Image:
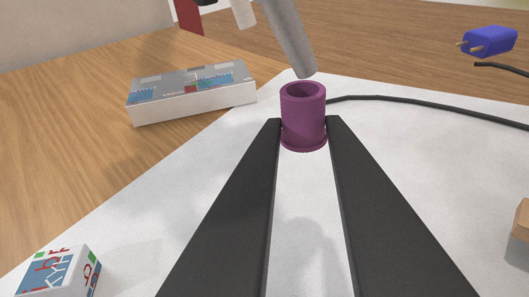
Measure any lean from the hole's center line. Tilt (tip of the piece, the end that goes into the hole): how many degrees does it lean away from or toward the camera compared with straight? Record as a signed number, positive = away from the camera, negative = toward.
5°

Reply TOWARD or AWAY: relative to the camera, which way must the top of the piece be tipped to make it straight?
AWAY

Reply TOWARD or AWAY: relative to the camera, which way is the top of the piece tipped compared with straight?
TOWARD

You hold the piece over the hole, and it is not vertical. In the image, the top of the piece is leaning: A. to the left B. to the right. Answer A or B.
A

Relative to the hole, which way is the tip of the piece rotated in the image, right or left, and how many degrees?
Right, 21 degrees

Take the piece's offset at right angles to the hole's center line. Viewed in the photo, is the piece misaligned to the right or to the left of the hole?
Right

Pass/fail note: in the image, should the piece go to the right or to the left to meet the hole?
To the left

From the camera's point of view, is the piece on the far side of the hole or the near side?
The near side
